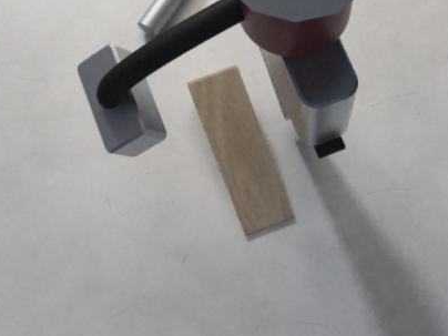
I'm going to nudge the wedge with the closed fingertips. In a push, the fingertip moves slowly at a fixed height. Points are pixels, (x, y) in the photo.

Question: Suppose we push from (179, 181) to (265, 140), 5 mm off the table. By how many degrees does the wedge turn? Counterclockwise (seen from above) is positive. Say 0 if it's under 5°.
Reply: 31
